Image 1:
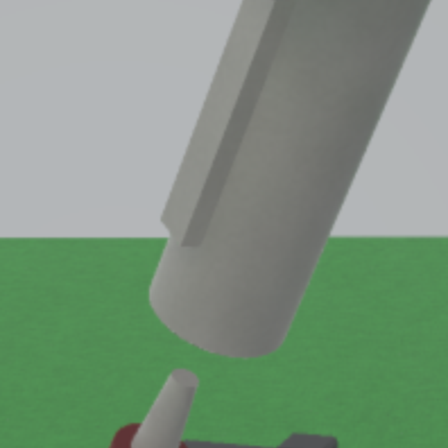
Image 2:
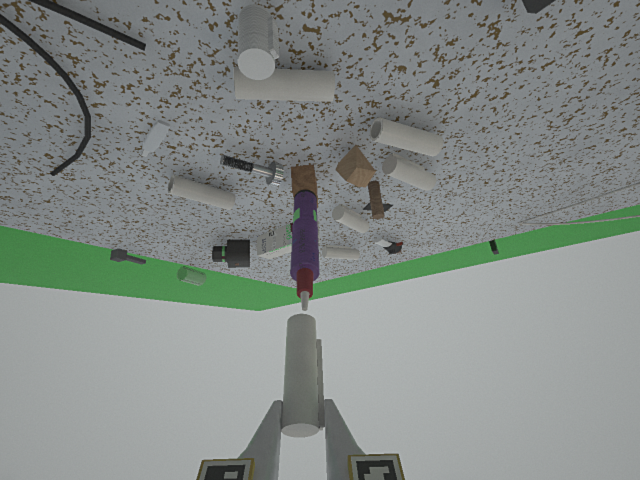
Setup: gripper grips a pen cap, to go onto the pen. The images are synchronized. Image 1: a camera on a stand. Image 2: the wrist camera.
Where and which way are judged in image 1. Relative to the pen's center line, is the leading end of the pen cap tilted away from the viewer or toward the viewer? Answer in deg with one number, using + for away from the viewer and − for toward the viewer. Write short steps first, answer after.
If it were straight, the pen cap would be seen about 57° from end-on
It's seen about 58° from end-on
Its back end leans 58 - 57 = 1° away from the viewer, so its leading end points toward the viewer
Final answer: -1
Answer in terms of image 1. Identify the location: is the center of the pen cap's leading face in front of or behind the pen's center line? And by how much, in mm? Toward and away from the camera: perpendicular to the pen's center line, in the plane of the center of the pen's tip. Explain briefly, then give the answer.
Image 1: leading end at (216, 314), pen at (185, 377)
Image 2: leading end at (301, 322), pen at (304, 309)
Let g be the gap along the axis, d the offset away from image 1's camera, and s the offset to the right in image 1
s ≈ 0.4 mm
In image 1 it looks 7.6 mm out along the axis: 0.82 g + 0.57 d = 7.6
In image 2 it looks -1.7 mm across the axis (right is positive): -0.78 d - 0.63 s = -1.7
Solving: g = 8.0 mm, d = 1.9 mm
Final answer: behind, 1.9 mm
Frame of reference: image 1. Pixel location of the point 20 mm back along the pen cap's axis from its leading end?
(278, 161)
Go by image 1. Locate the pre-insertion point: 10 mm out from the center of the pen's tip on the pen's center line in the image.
(215, 307)
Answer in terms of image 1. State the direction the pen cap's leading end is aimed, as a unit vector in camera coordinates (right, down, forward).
[-0.29, 0.77, 0.56]
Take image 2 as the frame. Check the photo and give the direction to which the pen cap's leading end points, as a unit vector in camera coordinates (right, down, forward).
[-0.03, -0.66, 0.75]
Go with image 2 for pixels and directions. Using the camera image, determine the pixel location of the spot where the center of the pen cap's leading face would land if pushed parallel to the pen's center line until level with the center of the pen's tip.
(301, 310)
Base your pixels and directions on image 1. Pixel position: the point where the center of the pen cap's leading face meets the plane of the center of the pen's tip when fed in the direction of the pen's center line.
(192, 370)
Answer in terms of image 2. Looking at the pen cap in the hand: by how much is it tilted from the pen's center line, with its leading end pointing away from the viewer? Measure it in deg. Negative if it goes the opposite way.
-1
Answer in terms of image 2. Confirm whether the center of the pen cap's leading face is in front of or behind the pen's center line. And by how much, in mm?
behind, 0.8 mm
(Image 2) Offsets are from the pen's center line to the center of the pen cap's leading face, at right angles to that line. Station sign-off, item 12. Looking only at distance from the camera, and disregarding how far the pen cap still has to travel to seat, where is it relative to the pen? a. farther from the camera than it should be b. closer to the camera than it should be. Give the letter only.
a
